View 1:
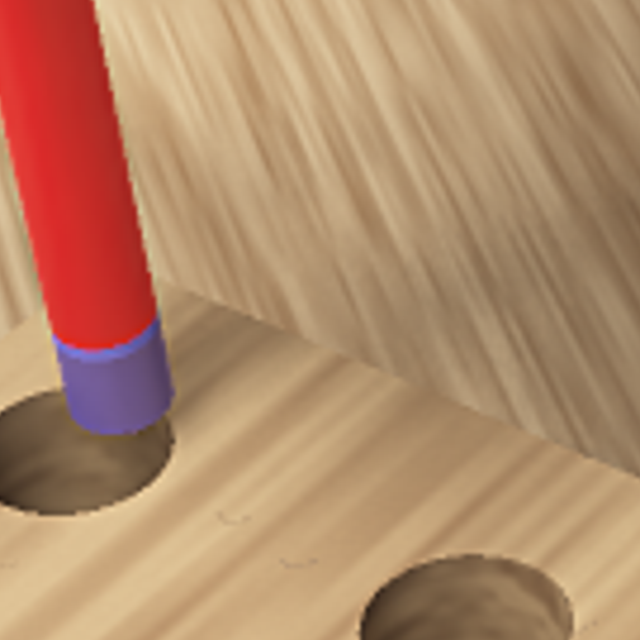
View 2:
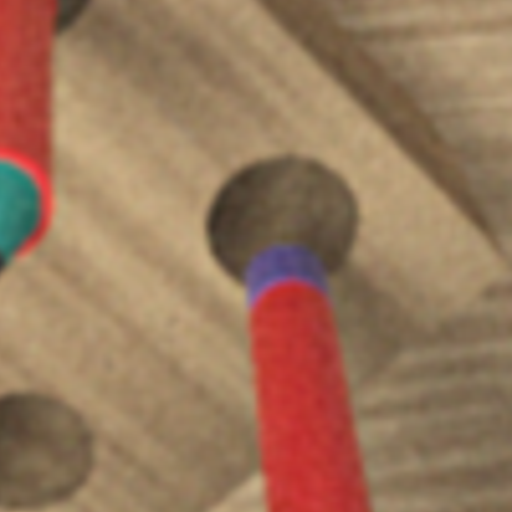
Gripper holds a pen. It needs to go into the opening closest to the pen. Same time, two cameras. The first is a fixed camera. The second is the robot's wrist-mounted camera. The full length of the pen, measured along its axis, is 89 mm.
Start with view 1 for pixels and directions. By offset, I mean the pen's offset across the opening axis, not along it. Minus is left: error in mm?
4.0 mm
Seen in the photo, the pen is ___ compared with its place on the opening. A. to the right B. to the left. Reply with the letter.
A
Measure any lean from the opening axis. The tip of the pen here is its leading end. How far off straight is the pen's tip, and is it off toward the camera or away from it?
3.7°, away from the camera
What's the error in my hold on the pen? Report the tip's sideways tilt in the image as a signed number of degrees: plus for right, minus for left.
3.4°
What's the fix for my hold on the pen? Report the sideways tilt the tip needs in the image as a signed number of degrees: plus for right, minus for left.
-3.4°
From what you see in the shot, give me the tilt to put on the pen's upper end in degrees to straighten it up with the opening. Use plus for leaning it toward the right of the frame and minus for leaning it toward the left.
3.4°
